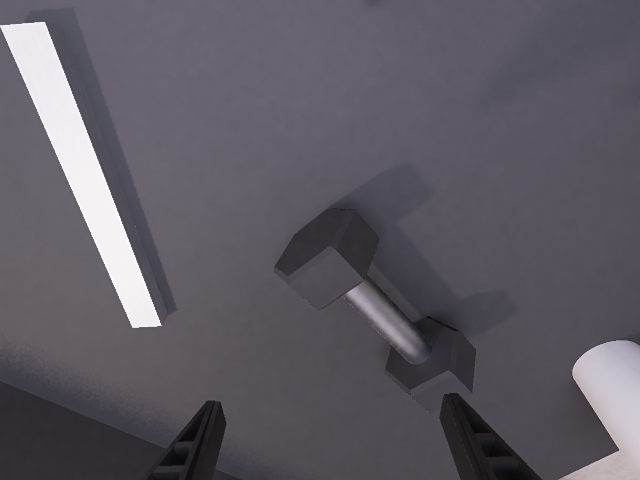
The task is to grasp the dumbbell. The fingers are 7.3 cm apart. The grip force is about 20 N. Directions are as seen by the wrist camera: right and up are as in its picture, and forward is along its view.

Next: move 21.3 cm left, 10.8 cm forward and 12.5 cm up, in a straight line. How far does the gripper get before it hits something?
About 24.0 cm
